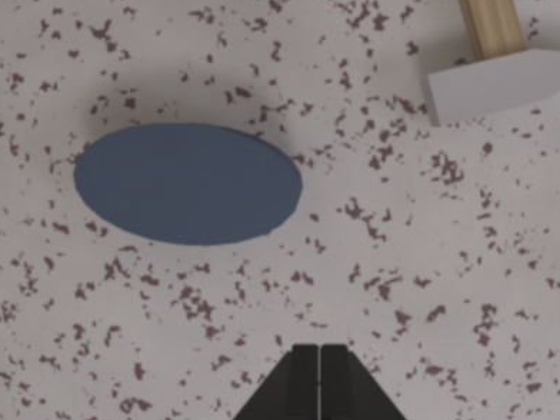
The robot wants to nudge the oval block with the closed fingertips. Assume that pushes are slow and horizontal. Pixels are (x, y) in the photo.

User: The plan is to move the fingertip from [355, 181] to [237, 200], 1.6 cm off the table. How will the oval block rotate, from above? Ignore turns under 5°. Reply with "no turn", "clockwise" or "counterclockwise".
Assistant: clockwise
